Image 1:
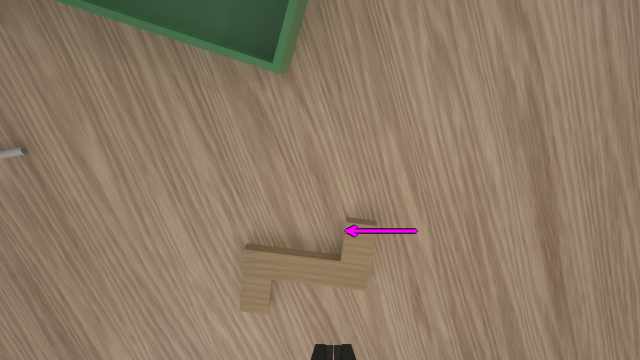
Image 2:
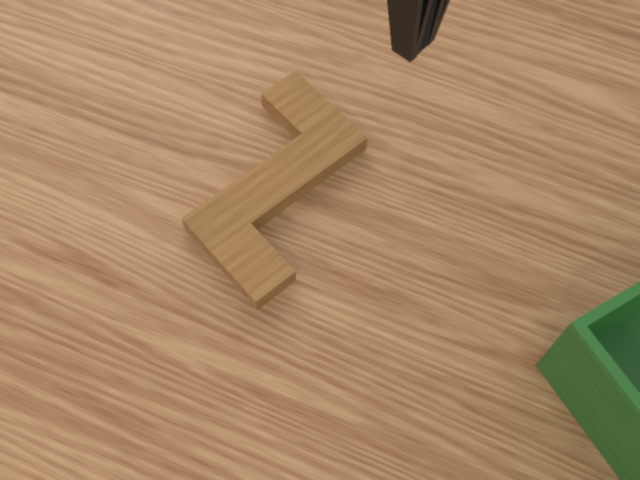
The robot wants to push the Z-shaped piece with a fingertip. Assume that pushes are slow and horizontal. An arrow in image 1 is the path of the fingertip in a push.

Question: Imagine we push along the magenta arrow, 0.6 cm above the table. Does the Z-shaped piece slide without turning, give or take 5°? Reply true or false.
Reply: false
